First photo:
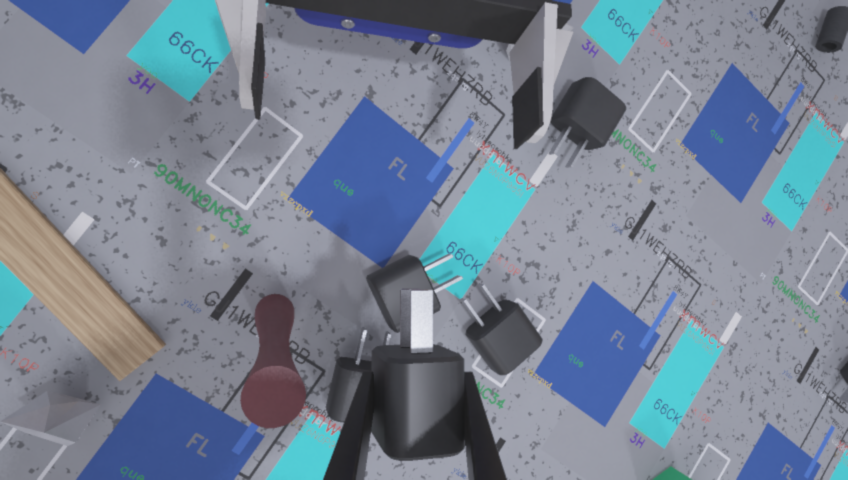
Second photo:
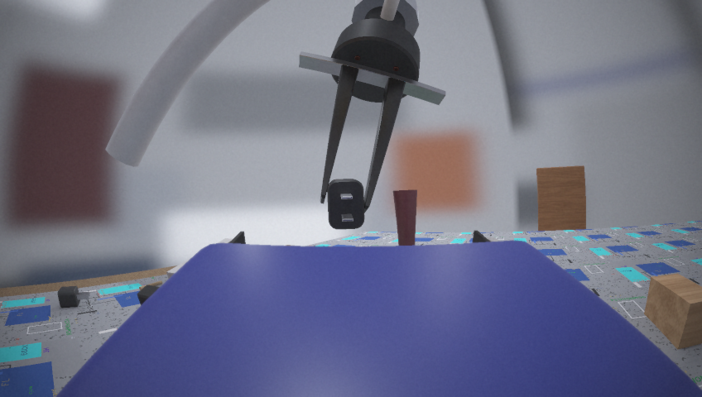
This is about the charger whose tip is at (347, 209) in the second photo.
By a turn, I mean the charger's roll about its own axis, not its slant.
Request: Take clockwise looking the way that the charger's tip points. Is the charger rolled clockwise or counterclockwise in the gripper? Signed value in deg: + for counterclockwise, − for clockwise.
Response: -16.3
